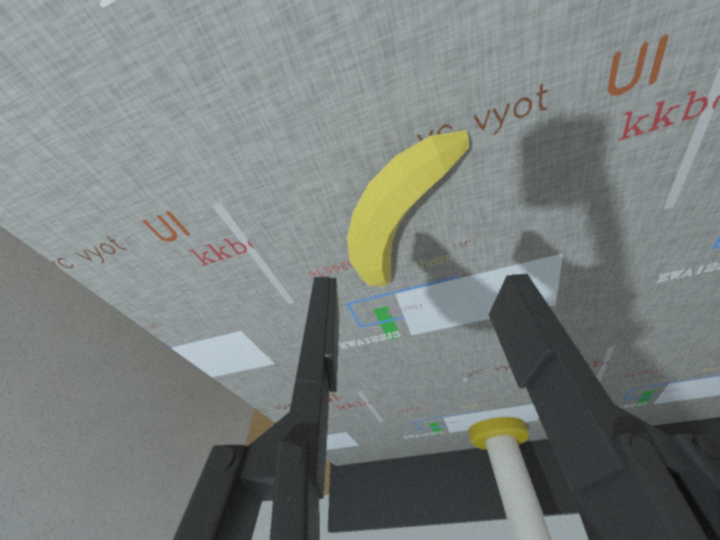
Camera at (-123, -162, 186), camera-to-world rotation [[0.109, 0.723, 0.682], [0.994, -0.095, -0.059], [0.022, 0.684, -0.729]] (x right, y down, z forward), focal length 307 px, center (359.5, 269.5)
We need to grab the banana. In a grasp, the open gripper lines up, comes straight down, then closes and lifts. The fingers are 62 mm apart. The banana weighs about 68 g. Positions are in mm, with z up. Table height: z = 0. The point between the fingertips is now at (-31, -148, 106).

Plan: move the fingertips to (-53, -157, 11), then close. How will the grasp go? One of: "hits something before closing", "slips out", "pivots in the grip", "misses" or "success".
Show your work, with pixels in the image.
Open fingertips: (320, 148) and (429, 147)
Their height above the table: 11 mm
Way in: a finger hits the banana at (431, 175).
Answer: hits something before closing

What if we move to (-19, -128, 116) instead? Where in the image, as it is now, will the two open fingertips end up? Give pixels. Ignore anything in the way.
(393, 333) and (551, 330)

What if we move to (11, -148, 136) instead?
(352, 418) and (501, 414)

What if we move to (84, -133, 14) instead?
(379, 304) and (451, 303)

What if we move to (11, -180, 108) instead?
(287, 364) and (414, 362)
